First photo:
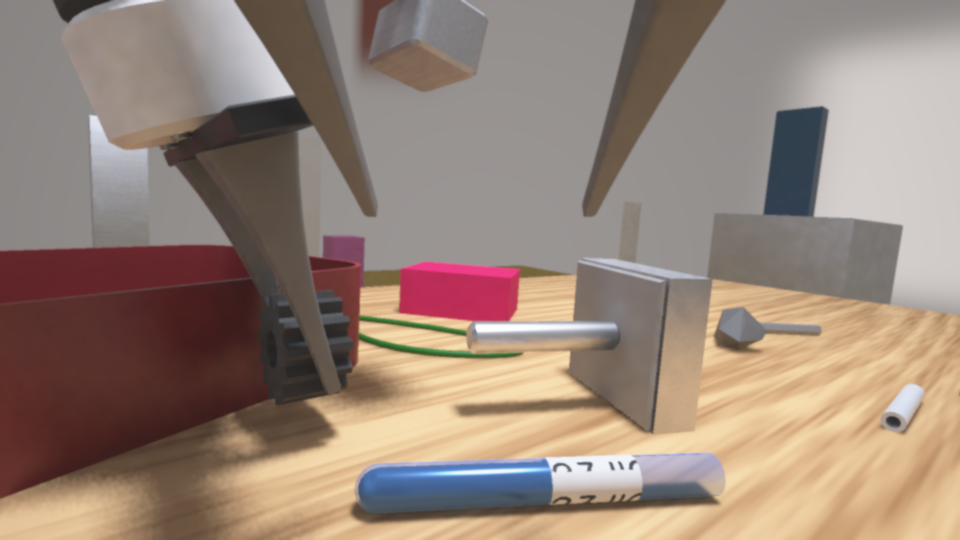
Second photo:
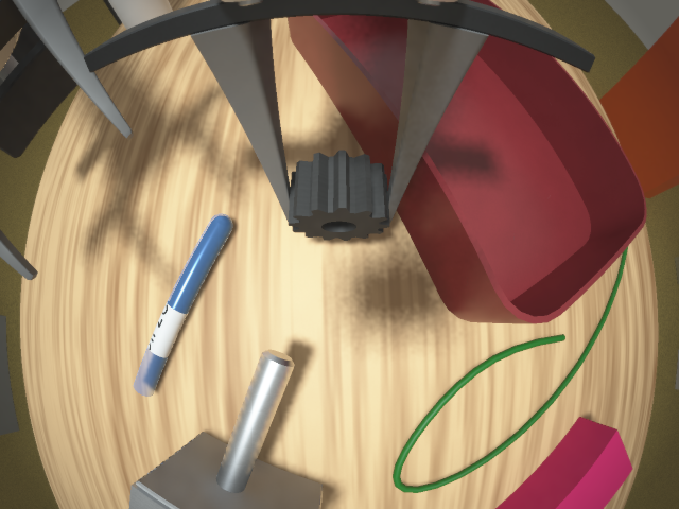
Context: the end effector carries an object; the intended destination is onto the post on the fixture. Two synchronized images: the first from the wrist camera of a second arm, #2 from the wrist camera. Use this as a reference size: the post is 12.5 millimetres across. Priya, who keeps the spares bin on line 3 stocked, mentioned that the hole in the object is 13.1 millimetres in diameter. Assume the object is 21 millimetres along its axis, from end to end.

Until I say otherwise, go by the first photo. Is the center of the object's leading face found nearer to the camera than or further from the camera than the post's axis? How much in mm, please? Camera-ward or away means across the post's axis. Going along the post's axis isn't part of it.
2.4 mm further

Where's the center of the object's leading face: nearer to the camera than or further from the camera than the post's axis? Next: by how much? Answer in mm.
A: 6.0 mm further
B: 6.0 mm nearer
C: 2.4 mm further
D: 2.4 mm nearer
C

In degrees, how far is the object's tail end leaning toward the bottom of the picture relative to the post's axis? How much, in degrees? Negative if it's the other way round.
6

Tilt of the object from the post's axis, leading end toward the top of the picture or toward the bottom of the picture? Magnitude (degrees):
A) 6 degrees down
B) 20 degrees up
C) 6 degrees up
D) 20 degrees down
C

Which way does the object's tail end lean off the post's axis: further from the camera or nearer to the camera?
Nearer
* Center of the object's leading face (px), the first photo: (333, 341)
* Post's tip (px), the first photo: (469, 337)
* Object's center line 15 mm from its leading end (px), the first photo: (291, 346)
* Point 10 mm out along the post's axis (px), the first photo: (444, 338)
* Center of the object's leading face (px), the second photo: (339, 227)
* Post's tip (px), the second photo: (279, 354)
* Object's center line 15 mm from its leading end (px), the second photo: (339, 190)
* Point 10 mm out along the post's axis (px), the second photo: (290, 329)
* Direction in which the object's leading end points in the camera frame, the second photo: [0.00, 0.98, -0.22]
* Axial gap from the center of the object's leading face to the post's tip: 51.3 mm
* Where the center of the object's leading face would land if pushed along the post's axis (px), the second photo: (286, 356)
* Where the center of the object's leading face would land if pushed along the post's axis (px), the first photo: (467, 338)
